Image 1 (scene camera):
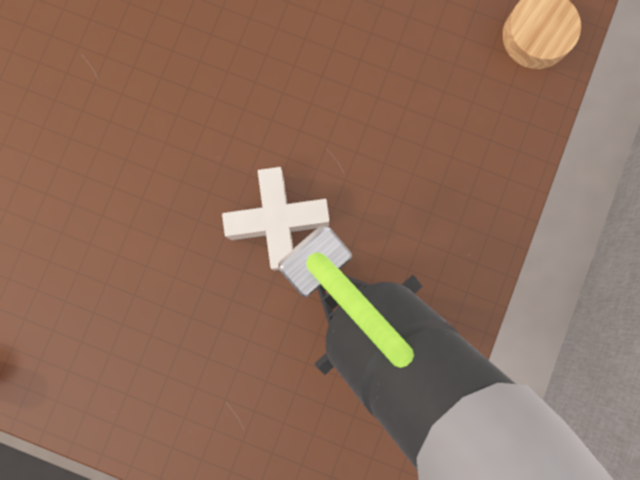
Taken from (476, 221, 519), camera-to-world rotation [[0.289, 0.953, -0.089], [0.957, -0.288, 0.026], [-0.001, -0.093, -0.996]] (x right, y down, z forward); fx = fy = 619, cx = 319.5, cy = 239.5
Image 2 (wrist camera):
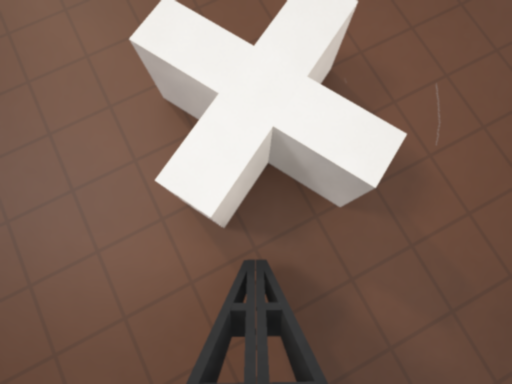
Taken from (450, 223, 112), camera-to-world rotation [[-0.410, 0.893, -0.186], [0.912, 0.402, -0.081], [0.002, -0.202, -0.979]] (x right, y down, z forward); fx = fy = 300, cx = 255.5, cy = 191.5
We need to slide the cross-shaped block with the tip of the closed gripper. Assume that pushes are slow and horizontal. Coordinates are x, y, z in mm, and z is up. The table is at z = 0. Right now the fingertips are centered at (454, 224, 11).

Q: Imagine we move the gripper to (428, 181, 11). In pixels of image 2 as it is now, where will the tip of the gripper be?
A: (174, 147)

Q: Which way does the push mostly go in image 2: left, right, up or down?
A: up

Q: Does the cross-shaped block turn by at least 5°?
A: Yes.
